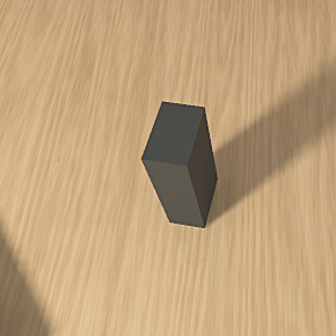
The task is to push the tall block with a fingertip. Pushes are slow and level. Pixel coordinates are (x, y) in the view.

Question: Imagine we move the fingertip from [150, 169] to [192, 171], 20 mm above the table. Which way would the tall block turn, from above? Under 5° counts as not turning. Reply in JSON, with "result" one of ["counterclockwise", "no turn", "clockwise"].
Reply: {"result": "clockwise"}
